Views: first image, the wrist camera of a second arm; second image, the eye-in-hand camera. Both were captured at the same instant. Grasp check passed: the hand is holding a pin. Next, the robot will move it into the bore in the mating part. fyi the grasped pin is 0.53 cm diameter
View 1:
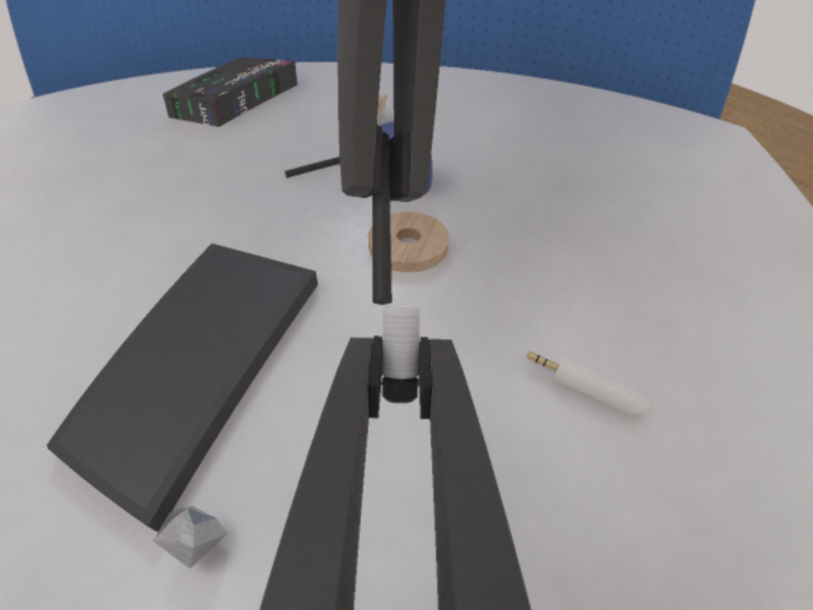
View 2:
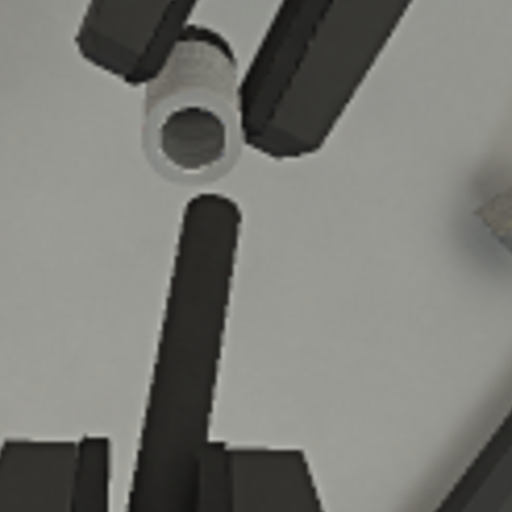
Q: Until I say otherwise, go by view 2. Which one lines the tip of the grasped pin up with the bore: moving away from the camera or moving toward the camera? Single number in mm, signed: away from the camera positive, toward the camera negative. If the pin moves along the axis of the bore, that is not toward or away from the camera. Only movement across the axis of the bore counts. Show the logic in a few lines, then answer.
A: View 2: tip at (212,215), bore at (192,139)
View 1: tip at (382,301), bore at (401,307)
Let g be the gap along the axis, d the offset away from view 2's camera, and s the offset to the right in view 2
s ≈ 1.6 mm
In view 2 it looks 7.1 mm out along the axis: 0.34 g + 0.94 d - 0.02 s = 7.1
In view 1 it looks 1.4 mm out along the axis: 1.0 g + 0.04 d - 0.03 s = 1.4
Solving: g = 1.2 mm, d = 7.2 mm
Answer: -7.2

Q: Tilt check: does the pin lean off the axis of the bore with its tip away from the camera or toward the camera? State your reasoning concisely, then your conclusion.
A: If it were straight, the pin would be seen about 23° from end-on
It's seen about 42° from end-on
Its back end leans 42 - 23 = 19° away from the camera, so its tip points toward the camera
Answer: Toward

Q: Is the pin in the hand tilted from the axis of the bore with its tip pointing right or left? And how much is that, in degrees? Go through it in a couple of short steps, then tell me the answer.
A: Tip at (212,215)
30 mm back along its center line: (169,465)
If it were straight, that would be at (219,369)
The difference has a component of 54.0 px left
At about 13.04 px/mm, that's 54.0 / 13.04 = 4.1 mm
Its back end leans asin(4.1 / 30) = 8° that way, so its tip points right
Answer: Right, 8°

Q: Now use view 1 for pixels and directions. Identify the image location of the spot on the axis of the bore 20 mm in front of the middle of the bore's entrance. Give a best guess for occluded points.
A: (403,228)

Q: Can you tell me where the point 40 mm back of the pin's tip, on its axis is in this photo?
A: (381,174)

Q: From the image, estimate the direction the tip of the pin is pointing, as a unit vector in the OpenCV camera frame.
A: [0.03, 0.95, -0.30]

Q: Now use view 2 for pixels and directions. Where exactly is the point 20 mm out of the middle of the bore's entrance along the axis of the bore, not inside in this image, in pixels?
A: (193,223)

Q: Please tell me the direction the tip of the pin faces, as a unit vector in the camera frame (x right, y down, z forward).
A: [0.13, -0.72, 0.68]

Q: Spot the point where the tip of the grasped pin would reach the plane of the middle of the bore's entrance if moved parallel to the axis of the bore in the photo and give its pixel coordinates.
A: (212,210)

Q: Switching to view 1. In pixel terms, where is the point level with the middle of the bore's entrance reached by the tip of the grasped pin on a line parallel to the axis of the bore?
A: (382,305)
